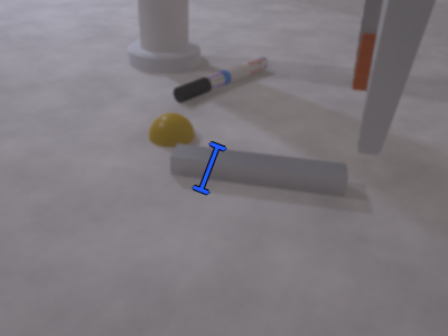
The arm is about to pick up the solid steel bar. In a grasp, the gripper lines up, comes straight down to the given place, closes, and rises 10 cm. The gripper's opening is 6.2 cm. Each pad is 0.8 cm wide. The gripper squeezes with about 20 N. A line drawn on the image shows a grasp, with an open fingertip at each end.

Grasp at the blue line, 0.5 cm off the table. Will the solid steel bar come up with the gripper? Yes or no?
Yes
